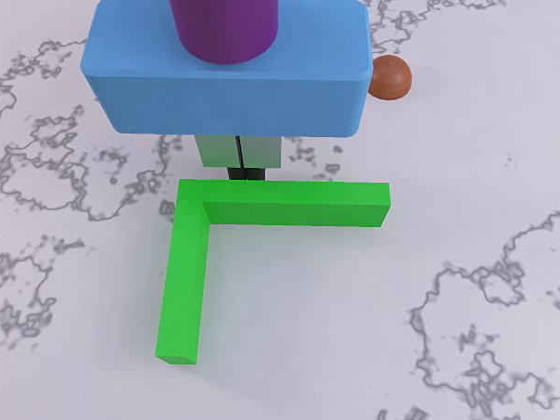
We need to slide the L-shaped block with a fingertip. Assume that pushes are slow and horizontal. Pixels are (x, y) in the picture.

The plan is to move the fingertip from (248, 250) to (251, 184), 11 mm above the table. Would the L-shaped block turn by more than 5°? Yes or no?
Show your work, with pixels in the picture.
In the picture, it goes mostly up.
The center of mass is at (245, 234).
The push's line passes through the center of mass.
Pushing up, through the center of mass, slides it with almost no turn.
Answer: No
